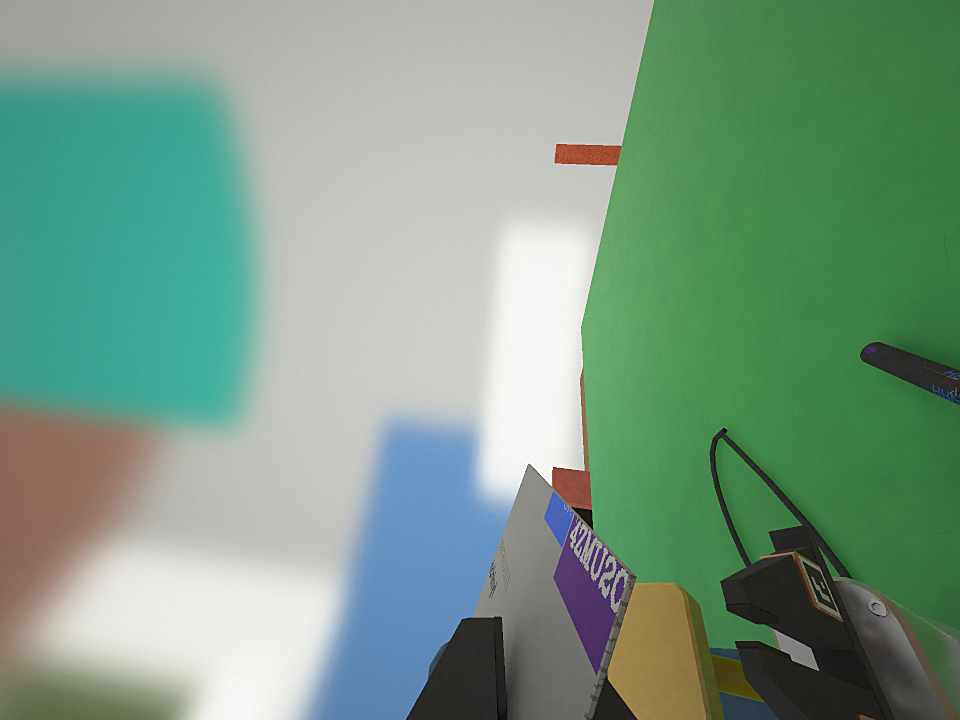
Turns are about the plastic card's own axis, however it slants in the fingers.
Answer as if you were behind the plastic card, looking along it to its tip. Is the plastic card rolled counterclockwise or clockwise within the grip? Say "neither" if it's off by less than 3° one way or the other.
clockwise
